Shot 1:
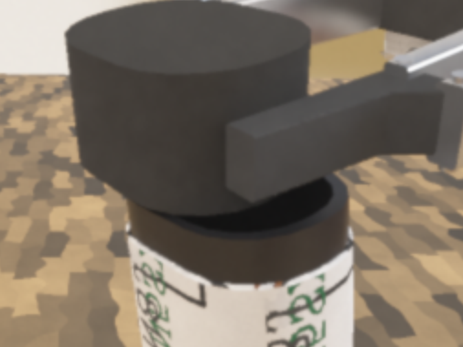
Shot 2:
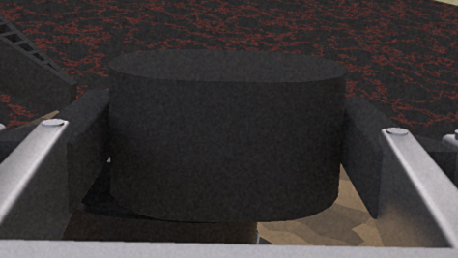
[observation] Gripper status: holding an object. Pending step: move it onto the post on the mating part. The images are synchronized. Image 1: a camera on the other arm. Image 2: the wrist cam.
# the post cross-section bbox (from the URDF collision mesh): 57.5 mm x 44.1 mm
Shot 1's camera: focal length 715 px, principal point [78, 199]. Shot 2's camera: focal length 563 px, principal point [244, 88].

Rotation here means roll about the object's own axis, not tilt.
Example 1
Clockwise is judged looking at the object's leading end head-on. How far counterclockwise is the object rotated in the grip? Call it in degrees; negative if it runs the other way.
-2
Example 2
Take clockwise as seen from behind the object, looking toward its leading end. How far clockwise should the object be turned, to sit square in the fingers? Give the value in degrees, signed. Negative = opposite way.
2
